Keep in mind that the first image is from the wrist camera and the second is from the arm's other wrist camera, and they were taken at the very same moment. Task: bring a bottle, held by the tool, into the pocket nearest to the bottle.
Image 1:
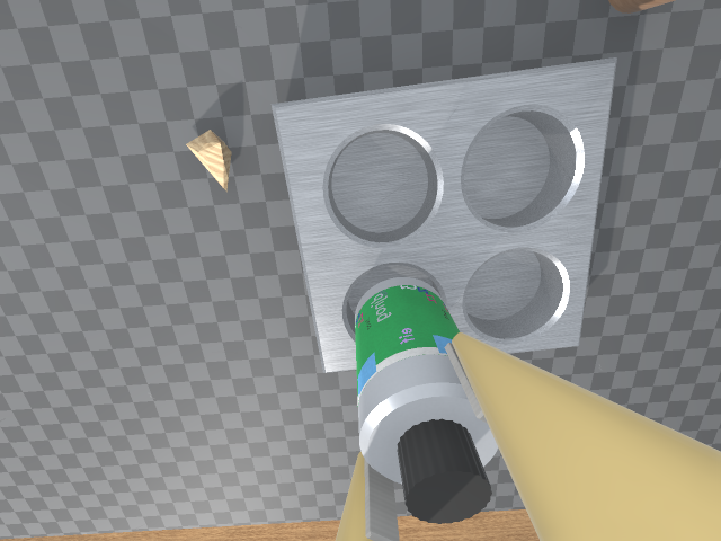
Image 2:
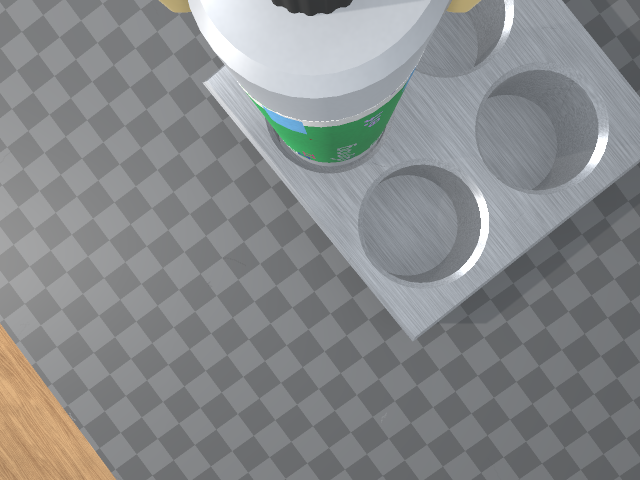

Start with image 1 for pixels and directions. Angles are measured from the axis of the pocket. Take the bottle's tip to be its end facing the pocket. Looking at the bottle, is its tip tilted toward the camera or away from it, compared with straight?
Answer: toward

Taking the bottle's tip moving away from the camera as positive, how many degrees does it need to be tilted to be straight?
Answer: 5.1°

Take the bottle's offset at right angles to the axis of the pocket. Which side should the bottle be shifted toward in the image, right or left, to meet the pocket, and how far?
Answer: Left, 1.5 mm

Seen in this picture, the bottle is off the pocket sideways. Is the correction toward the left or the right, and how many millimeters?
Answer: Toward the left, 1.5 mm

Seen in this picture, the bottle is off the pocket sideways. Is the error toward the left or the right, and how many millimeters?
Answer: Toward the right, 1.5 mm

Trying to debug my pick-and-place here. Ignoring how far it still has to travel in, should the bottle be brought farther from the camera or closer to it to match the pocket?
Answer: Closer
